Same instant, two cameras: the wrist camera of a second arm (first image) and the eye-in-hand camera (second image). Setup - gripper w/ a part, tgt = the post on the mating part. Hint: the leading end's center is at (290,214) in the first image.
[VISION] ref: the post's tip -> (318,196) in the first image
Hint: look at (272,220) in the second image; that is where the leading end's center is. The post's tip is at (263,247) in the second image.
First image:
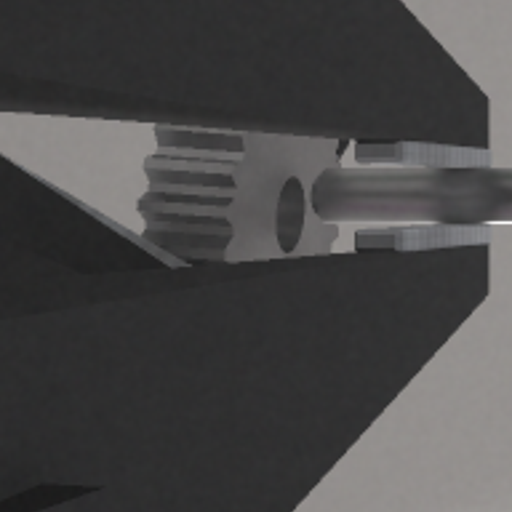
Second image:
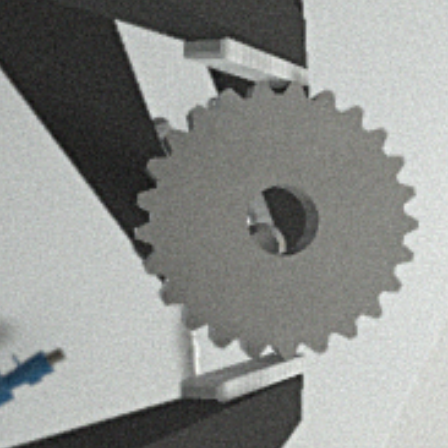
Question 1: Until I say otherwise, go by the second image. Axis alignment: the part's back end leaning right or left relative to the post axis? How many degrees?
5 deg left

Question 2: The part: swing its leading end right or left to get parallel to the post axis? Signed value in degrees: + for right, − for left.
-5

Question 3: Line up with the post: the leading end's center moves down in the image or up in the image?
Down
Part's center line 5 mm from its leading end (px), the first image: (243,210)
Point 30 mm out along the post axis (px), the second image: (333,255)
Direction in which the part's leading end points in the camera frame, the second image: [-0.33, -0.01, 0.94]
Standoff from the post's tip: 1.8 mm
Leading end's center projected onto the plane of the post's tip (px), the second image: (269,220)
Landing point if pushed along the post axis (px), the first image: (308,214)

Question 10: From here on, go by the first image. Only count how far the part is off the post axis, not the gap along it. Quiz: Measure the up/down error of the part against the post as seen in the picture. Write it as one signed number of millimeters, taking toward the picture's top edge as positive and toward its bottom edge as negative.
-2.0 mm

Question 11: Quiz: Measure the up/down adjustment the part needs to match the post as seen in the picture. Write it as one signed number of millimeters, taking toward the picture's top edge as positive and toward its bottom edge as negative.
+2.0 mm
